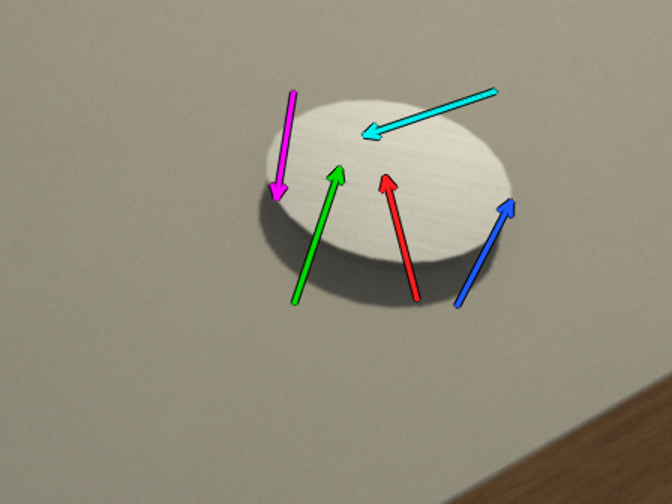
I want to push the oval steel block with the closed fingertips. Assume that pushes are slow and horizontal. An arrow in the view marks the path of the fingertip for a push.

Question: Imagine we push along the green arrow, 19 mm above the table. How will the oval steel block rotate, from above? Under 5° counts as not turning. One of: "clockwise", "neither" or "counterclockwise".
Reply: clockwise
